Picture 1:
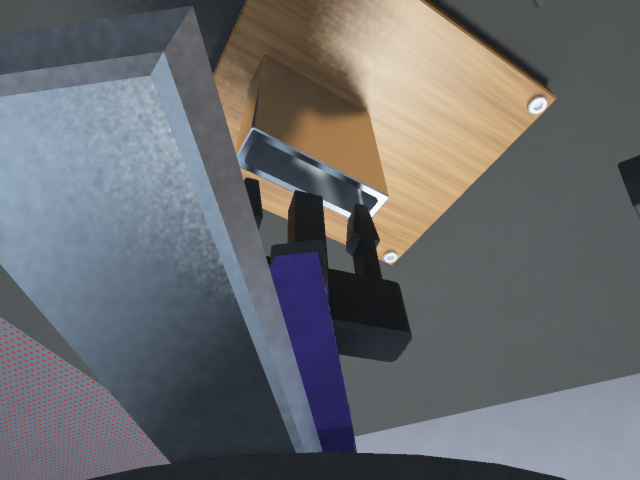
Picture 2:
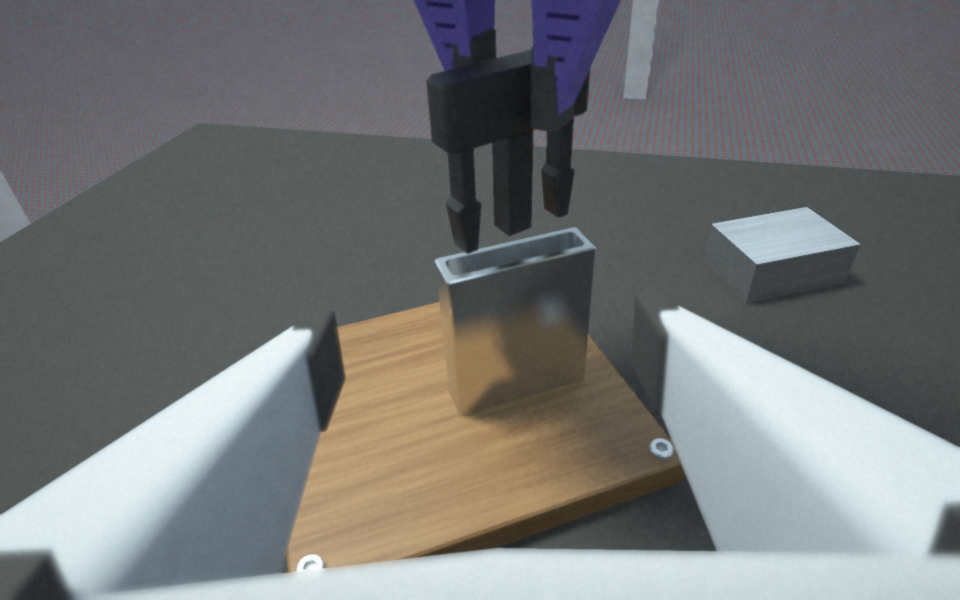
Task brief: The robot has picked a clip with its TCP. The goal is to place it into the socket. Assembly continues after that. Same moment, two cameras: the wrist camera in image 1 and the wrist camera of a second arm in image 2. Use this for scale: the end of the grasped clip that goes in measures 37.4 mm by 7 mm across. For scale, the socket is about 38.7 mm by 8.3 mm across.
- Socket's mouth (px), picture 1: [313, 181]
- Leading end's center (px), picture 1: [305, 202]
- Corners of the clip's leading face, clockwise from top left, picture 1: [245, 176], [368, 206], [359, 225], [239, 198]
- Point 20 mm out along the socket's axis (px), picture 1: [315, 229]
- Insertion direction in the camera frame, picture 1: [-0.03, -0.67, 0.74]
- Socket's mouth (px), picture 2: [515, 252]
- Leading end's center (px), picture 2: [512, 227]
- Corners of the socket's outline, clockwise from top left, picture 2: [443, 260], [572, 230], [586, 245], [452, 276]
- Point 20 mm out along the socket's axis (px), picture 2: [515, 185]
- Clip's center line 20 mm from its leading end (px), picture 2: [512, 159]
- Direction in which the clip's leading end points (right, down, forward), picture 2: [0.03, 0.77, 0.63]
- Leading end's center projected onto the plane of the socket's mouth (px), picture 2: [512, 245]
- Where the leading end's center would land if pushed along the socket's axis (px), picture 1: [304, 189]

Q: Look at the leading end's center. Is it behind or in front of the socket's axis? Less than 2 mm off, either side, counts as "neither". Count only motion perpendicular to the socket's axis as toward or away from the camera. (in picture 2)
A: Behind

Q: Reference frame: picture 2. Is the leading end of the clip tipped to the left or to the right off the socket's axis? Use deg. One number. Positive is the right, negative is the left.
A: -1

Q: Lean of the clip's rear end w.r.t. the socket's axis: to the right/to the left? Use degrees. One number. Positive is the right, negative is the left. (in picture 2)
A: 1

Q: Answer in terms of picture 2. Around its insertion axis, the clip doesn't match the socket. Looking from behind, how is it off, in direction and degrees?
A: Counter-clockwise by 14°

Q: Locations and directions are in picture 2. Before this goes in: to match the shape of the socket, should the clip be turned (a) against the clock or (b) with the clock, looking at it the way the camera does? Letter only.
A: b

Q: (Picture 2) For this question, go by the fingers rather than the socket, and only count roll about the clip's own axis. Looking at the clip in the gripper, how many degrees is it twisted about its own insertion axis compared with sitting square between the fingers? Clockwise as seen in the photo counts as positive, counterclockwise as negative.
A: 25°

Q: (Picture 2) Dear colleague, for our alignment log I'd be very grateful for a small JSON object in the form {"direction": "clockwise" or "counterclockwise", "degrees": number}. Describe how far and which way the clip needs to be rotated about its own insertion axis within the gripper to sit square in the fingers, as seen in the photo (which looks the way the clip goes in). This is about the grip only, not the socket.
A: {"direction": "counterclockwise", "degrees": 25}

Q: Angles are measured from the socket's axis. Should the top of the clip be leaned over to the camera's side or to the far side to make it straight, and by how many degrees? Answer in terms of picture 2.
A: To the far side, 2 degrees.

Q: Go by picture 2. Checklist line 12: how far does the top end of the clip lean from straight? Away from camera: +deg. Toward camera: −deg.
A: -2°

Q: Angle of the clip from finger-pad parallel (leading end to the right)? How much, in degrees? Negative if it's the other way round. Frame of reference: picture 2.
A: -1
